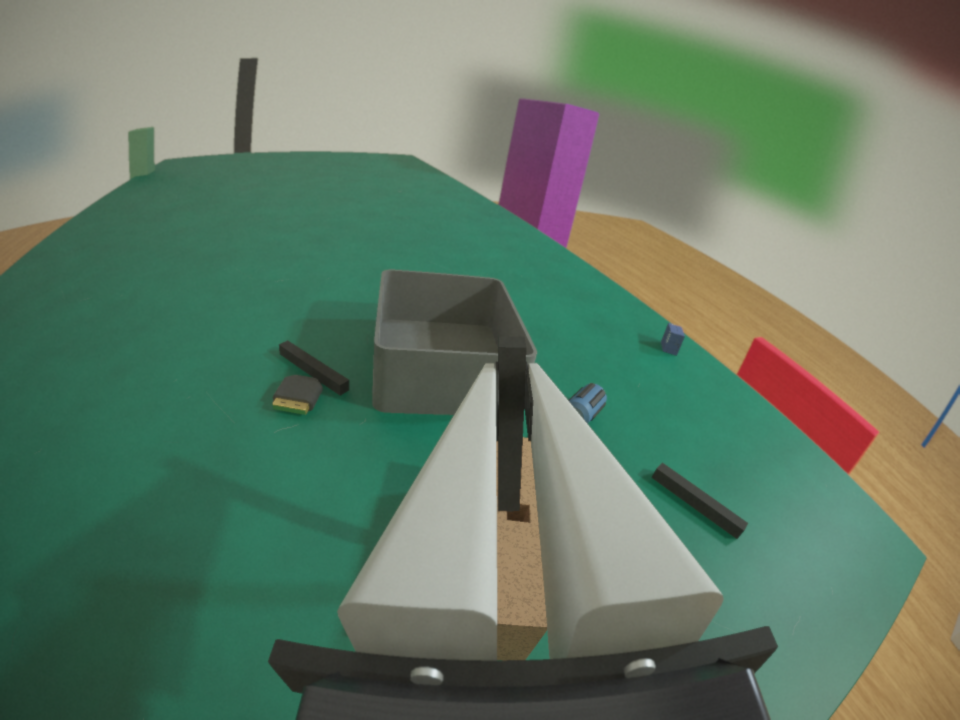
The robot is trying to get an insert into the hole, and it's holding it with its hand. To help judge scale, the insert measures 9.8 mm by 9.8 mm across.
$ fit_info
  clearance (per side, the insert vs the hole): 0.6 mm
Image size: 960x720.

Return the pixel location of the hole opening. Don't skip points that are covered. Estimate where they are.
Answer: (518, 511)
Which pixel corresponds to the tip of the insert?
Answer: (508, 503)
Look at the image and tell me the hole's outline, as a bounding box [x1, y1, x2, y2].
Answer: [506, 501, 529, 522]
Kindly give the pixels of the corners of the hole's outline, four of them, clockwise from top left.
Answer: (506, 501), (529, 504), (529, 522), (506, 519)
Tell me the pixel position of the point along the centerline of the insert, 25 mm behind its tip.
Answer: (509, 460)
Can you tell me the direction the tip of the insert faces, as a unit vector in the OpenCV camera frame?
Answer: [0.00, 0.90, 0.44]
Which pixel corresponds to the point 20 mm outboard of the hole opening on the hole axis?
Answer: (527, 484)
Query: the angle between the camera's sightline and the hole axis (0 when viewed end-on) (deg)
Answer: 41
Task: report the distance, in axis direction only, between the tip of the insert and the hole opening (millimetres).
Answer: 9
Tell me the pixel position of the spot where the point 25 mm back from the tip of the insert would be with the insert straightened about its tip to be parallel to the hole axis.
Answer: (520, 465)
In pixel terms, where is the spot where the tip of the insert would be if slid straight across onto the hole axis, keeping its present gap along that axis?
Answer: (522, 499)
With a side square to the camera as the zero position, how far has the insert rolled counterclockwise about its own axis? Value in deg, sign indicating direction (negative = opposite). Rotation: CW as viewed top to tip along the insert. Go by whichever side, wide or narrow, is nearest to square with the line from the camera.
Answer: 3
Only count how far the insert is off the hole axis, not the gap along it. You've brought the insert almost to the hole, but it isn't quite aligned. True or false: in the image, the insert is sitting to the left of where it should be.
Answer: True
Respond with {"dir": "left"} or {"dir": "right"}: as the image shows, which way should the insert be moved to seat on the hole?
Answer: {"dir": "right"}
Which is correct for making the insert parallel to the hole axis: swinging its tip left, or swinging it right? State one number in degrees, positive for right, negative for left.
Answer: -12
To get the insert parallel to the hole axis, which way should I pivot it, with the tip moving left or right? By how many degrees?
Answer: 12° left
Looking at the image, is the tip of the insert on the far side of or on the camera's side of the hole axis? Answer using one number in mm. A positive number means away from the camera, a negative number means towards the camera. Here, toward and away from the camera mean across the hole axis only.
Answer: -5
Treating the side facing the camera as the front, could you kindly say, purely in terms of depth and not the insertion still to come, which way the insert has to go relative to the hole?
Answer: Toward the back
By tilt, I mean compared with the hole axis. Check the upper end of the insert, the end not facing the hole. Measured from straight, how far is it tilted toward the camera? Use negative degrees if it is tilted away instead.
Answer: -4°
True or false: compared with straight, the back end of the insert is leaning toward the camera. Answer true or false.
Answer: false
